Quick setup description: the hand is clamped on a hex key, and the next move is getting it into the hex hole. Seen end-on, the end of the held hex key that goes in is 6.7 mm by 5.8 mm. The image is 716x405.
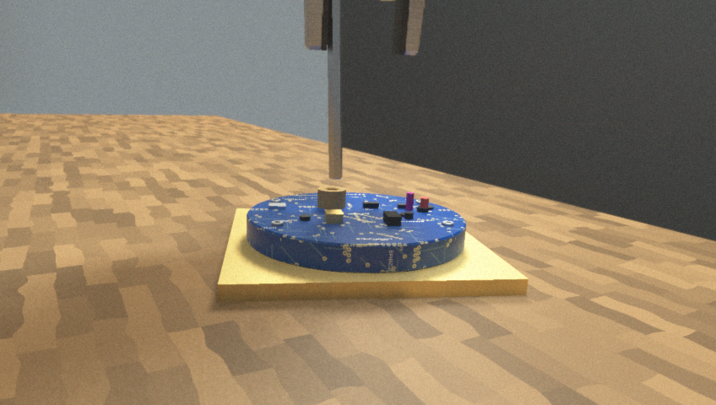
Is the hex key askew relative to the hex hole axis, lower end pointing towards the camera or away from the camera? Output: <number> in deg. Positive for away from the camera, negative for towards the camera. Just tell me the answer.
0
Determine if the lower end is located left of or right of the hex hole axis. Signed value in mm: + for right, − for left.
2
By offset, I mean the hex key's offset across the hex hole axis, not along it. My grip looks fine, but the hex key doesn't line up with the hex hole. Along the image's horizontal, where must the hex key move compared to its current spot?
To the left of it.
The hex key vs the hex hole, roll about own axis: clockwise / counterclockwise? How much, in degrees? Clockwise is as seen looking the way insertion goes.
Unclear from this view: probably between 15 deg clockwise and 19 deg counterclockwise. A closer look or another angle would help.
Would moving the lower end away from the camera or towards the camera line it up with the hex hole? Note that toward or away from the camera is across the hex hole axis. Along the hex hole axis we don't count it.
away
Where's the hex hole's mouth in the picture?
[331, 188]
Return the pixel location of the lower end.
[335, 178]
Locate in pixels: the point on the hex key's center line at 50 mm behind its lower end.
[334, 69]
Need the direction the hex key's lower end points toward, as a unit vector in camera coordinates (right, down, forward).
[0.00, 0.98, 0.21]
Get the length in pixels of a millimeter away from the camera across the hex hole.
0.4
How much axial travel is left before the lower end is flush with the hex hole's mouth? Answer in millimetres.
7 mm
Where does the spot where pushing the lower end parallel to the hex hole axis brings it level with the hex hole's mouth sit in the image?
[335, 192]
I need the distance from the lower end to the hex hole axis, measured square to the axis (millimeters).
9 mm
